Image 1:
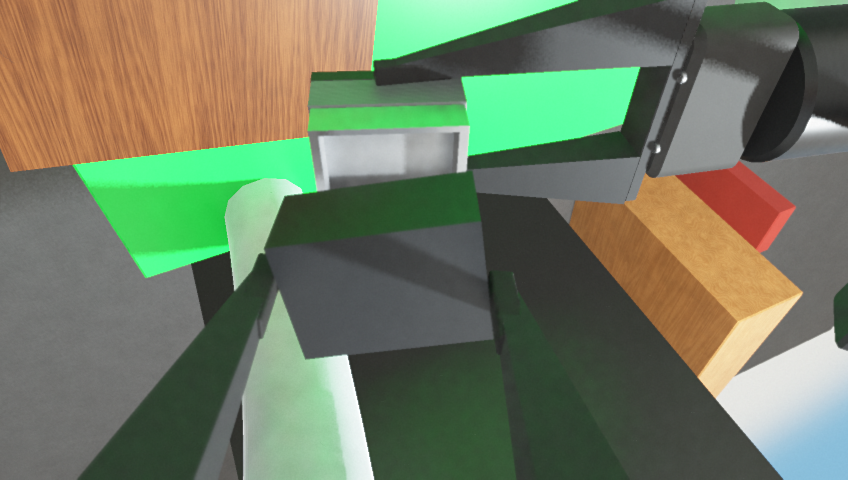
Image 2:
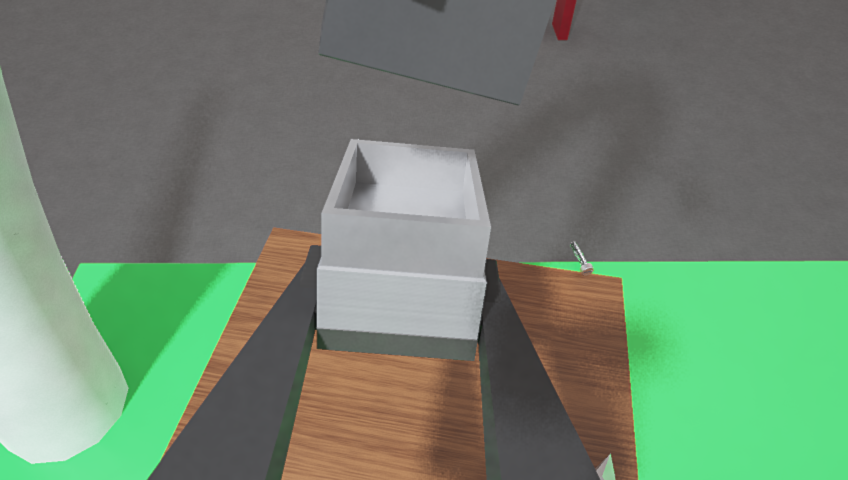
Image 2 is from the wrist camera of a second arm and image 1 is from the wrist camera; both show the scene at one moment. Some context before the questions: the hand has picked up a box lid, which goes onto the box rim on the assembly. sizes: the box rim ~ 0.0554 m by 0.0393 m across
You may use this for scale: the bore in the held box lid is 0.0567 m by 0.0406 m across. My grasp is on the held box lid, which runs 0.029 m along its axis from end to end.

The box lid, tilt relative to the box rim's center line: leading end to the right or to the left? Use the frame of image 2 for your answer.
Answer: Left
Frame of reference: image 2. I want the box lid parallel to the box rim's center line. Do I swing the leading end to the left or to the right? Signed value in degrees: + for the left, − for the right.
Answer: -10
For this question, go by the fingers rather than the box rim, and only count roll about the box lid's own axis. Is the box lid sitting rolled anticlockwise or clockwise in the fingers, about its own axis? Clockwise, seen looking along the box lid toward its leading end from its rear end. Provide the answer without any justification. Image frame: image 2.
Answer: Anticlockwise
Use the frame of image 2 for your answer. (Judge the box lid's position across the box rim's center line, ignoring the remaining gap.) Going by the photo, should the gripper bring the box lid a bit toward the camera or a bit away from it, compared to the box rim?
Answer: A bit toward the camera, 1.5 mm.
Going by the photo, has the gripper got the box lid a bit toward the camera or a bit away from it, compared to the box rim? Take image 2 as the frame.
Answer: A bit away from the camera, 1.5 mm.
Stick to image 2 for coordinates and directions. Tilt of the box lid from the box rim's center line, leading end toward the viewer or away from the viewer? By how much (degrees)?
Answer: Toward, 4°
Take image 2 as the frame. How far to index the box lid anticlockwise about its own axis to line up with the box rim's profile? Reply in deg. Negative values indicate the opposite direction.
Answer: -9
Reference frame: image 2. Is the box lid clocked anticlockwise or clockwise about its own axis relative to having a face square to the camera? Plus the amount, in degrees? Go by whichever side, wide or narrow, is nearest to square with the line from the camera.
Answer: Anticlockwise, 9°
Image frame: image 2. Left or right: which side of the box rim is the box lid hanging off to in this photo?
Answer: left
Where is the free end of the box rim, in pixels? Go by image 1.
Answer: (390, 174)
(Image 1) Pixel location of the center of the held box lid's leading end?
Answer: (389, 239)
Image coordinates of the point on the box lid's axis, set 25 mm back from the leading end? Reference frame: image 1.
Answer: (386, 287)
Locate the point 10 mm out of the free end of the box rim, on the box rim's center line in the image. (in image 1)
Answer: (391, 191)
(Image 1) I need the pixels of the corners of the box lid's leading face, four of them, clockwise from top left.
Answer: (284, 195), (472, 169), (484, 279), (318, 299)
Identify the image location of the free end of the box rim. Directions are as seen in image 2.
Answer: (410, 176)
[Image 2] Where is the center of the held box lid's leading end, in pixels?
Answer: (405, 59)
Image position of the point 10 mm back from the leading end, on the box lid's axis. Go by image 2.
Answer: (416, 17)
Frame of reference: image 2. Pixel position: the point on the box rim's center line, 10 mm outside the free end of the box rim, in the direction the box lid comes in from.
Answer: (413, 141)
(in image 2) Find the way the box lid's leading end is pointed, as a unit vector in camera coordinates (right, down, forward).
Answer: [-0.26, 0.88, 0.40]
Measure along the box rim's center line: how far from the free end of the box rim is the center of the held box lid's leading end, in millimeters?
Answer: 30.6 mm
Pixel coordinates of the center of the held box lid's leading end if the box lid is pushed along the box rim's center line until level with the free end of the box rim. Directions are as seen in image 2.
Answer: (397, 173)
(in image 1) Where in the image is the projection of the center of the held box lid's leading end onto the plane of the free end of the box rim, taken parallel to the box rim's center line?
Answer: (387, 181)
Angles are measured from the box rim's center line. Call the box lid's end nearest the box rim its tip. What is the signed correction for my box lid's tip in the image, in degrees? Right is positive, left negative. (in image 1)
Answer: -4°
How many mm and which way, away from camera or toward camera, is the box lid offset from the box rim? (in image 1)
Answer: 3.4 mm away from the camera.
